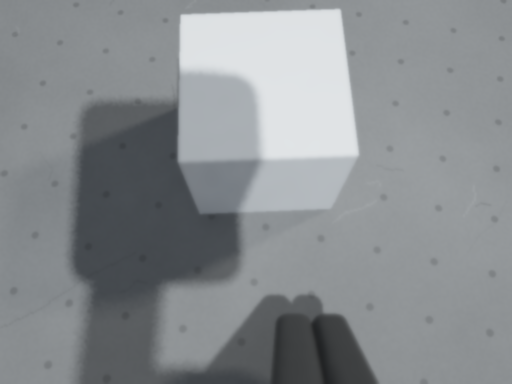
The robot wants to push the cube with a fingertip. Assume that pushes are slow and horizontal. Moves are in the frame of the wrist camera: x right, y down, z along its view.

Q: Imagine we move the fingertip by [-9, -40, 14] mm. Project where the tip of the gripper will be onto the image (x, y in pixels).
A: [262, 148]

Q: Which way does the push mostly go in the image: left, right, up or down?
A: up

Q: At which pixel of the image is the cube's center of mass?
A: [263, 121]

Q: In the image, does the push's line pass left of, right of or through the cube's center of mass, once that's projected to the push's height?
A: Through it

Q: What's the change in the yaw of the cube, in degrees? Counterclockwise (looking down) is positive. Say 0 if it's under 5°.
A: 0
